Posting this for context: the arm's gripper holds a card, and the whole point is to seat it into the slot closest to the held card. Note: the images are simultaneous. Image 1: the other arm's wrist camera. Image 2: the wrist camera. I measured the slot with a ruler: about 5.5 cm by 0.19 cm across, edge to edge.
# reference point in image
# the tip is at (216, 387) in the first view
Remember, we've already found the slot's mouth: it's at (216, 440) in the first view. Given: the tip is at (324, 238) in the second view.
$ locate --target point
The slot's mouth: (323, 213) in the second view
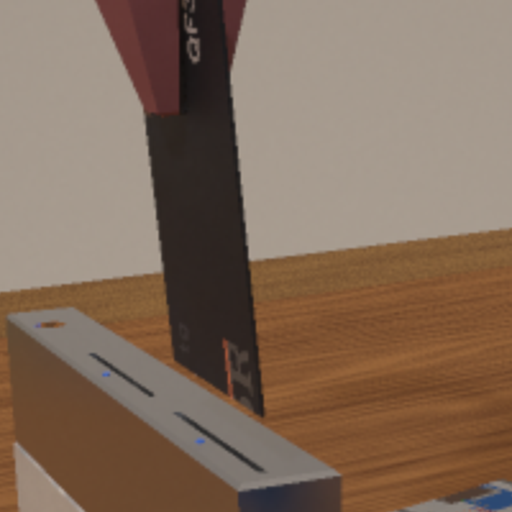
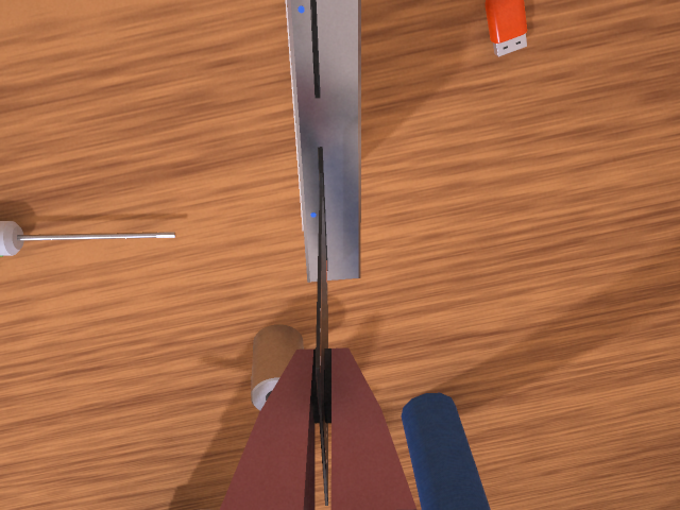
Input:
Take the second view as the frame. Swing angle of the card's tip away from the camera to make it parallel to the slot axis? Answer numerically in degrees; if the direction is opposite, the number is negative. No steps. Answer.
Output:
0.7
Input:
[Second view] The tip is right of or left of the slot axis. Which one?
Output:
left
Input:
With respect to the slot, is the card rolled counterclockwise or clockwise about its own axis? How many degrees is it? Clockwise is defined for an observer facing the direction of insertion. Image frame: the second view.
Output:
0.0°
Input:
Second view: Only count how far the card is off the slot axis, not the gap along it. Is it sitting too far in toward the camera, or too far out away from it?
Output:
Too far out away from it
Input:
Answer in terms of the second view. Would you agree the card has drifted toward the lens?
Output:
No
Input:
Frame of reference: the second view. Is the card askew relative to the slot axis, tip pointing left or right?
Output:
right
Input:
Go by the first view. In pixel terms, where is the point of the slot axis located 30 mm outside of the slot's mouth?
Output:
(210, 305)
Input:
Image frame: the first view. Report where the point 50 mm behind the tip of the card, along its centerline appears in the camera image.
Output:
(190, 155)
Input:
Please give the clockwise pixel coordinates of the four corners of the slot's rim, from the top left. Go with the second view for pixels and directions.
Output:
(317, 148), (322, 148), (328, 270), (323, 270)
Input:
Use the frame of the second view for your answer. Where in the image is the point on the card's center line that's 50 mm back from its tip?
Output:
(323, 336)
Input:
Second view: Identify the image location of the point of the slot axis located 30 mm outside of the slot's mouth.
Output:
(329, 259)
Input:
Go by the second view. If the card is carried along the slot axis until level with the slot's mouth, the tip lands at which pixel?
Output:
(321, 221)
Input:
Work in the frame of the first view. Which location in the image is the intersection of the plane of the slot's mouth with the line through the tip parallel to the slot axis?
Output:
(218, 443)
